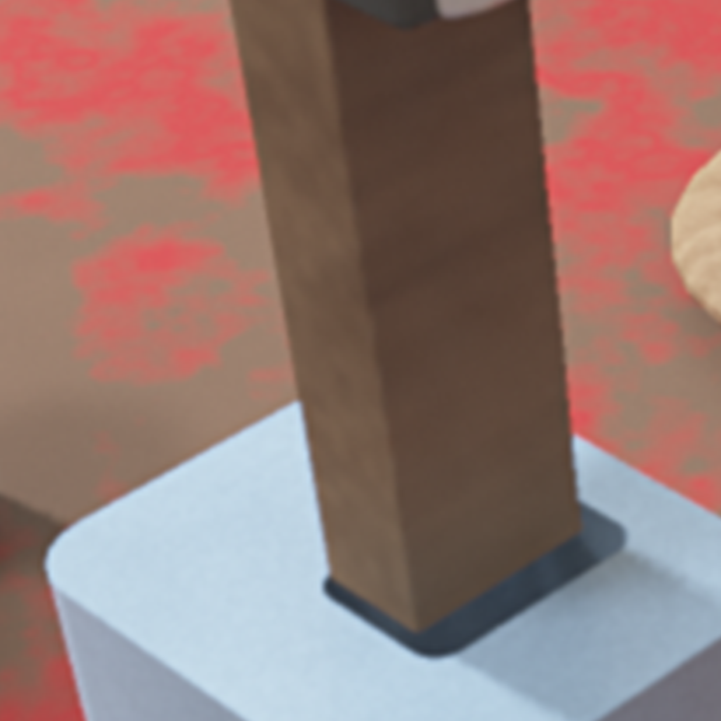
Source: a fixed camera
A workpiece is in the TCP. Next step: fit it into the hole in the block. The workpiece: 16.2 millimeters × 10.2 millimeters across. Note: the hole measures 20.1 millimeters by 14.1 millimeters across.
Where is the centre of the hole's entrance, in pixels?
[476, 560]

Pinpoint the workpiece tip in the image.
[457, 554]

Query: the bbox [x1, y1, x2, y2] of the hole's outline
[307, 461, 643, 668]

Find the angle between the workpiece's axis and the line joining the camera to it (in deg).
52°

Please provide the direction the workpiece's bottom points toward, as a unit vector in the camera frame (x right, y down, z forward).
[0.00, 0.74, 0.67]

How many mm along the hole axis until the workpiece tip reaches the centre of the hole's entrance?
0 mm

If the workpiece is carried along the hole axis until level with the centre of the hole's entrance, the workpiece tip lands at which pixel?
[457, 556]

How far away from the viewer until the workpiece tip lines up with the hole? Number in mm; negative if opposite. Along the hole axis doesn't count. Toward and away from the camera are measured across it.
-1
